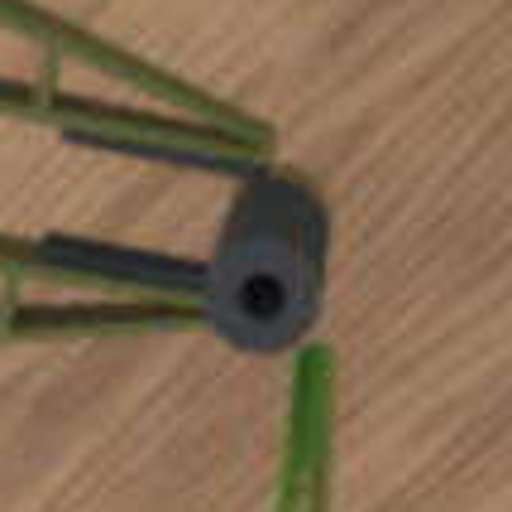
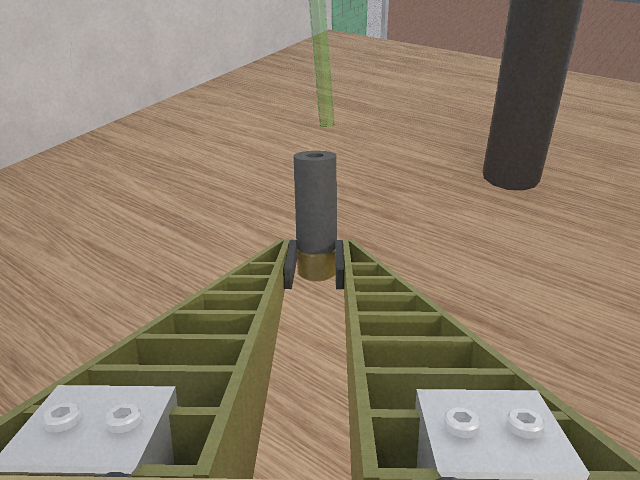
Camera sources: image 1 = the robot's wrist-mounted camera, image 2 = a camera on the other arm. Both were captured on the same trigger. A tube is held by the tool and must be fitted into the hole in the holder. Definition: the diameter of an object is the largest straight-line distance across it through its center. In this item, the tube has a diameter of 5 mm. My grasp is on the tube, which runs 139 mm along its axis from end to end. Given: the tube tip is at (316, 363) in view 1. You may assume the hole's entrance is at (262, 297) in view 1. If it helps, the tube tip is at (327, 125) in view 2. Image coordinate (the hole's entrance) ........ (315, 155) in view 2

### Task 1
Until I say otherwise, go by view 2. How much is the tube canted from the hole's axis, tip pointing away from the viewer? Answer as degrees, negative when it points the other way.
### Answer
0
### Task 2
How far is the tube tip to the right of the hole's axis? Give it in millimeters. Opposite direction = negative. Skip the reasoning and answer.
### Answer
4.0
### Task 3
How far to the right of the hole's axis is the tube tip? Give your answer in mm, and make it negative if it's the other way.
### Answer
4.0
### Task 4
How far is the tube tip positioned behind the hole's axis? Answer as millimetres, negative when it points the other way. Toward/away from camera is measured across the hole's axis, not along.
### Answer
7.4
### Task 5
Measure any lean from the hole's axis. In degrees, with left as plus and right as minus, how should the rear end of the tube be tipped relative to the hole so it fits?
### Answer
-4°
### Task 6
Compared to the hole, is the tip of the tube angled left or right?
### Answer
Right.
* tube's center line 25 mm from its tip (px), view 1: (311, 416)
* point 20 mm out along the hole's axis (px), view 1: (251, 346)
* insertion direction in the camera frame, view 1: [0.05, -0.34, 0.94]
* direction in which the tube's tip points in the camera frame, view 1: [0.03, -0.28, 0.96]
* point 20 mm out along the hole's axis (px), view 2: (313, 89)
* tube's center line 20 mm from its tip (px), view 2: (321, 60)
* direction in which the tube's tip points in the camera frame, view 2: [0.09, 0.92, 0.37]
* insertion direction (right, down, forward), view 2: [0.01, 0.93, 0.38]
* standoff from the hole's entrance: 8.0 mm
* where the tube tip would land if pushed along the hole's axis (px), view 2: (327, 150)
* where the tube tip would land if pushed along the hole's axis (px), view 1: (318, 343)
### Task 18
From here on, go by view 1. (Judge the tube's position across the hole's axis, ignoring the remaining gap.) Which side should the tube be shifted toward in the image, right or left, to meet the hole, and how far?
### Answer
Left, 7.3 mm
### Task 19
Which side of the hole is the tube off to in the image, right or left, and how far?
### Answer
Right, 7.3 mm
